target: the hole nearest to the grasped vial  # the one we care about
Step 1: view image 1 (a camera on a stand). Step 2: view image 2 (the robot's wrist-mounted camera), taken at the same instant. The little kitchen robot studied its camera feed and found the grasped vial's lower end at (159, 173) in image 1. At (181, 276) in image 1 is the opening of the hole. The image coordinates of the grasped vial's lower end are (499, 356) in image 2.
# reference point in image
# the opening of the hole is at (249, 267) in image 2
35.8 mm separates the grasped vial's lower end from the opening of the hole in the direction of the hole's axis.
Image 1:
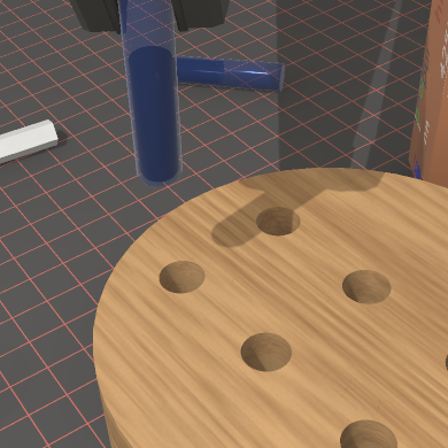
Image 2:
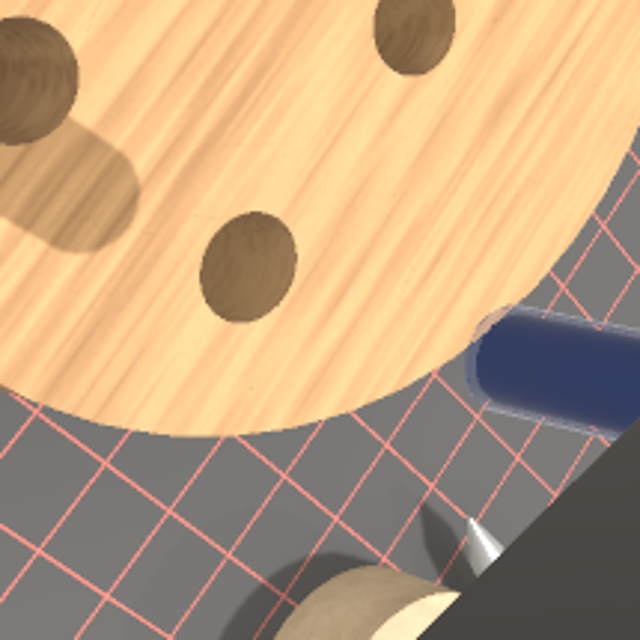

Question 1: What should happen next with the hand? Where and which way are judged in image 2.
Swing the grasped vial's tail end 2° down in the image, pivoting on its tip. Shift the grasped vial 2.1 mm up in the image and 2.3 mm closer to the camera. Then guide it straight in.
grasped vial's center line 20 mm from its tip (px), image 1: (154, 103)
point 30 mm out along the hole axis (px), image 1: (174, 189)
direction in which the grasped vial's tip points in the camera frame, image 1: [0.06, 0.68, 0.73]
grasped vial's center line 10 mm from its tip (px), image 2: (577, 373)
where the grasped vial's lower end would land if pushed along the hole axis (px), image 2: (260, 290)
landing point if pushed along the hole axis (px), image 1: (170, 279)
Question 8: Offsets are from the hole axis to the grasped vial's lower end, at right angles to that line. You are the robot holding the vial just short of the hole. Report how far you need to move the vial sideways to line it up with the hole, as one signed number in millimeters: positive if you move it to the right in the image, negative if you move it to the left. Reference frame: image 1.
+3.0 mm
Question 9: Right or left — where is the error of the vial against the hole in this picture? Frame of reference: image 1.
Left
